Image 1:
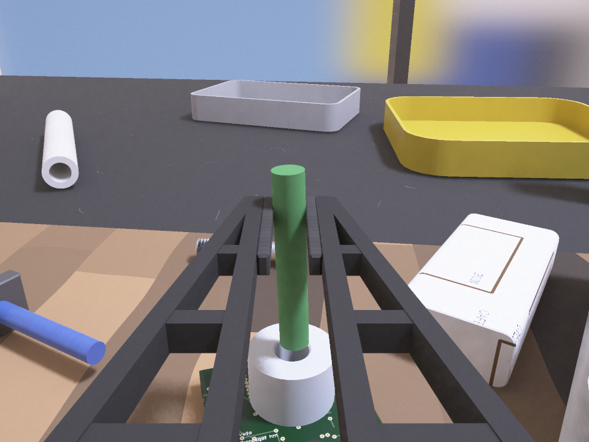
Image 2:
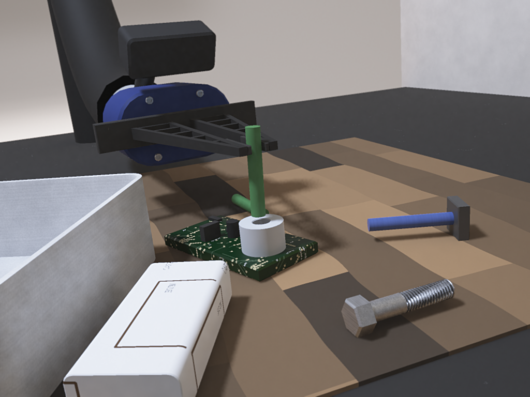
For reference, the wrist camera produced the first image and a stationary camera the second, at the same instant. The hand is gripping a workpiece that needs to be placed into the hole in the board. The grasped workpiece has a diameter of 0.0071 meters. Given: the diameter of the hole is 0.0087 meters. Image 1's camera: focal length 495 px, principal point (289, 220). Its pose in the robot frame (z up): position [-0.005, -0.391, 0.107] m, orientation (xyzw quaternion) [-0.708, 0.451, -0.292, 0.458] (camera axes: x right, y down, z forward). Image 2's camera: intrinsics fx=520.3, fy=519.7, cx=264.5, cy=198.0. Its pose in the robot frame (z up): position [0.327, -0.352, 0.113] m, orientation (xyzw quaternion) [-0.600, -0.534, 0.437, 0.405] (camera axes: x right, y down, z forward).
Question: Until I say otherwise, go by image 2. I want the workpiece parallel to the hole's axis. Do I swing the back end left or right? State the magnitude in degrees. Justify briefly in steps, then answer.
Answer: Leading end at (258, 215)
30 mm back along its center line: (254, 155)
If it were straight, that would be at (252, 155)
The difference has a component of 2.1 px right
At about 2.11 px/mm, that's 2.1 / 2.11 = 1.0 mm
Its back end leans asin(1.0 / 30) = 2° that way, so its leading end points left
Answer: 2 deg left

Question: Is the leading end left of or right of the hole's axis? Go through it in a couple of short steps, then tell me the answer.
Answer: Leading end at (258, 215), hole at (261, 221)
Gap along the axis ≈ 3.0 mm
Pushed straight in, it lands at (259, 221)
Its miss has a component of 2.0 px left
Scale that way ≈ 2.03 px/mm
Offset = 2.0 / 2.03 = 1.0 mm
Answer: Left

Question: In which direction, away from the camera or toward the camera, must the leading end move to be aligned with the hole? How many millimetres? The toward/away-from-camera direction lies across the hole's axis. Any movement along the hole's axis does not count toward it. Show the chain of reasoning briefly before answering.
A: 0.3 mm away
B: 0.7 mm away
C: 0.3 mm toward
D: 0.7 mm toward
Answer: Image 2: leading end at (258, 215), hole at (261, 221)
Image 1: leading end at (294, 341), hole at (291, 348)
Let g be the gap along the axis, d the offset away from image 2's camera, and s the offset to the right in image 2
s ≈ -1.0 mm
In image 2 it looks 3.1 mm out along the axis: 0.94 g + 0.33 d = 3.1
In image 1 it looks 1.7 mm out along the axis: 0.78 g - 0.57 d + 0.26 s = 1.7
Solving: g = 3.0 mm, d = 0.7 mm
Answer: D
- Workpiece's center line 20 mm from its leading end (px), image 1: (291, 269)
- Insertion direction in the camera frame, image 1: [0.00, 0.91, 0.41]
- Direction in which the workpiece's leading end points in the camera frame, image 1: [0.04, 0.91, 0.41]
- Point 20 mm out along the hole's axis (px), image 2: (257, 182)
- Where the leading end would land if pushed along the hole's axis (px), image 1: (294, 351)
